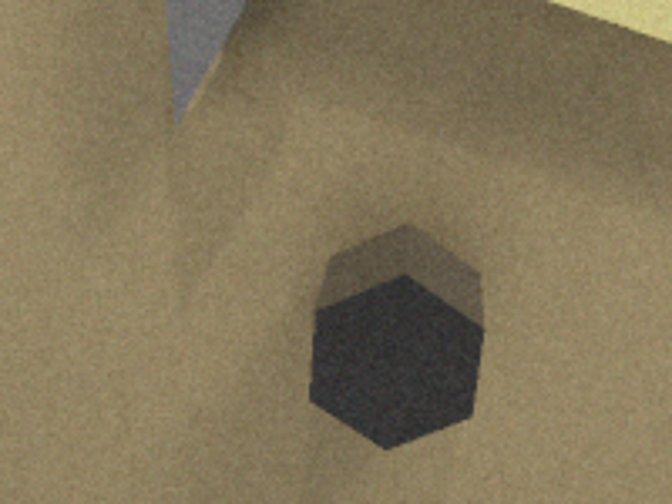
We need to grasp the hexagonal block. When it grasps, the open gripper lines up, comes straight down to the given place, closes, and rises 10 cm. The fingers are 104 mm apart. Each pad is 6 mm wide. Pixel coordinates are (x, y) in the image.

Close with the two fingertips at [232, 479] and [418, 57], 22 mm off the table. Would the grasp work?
No
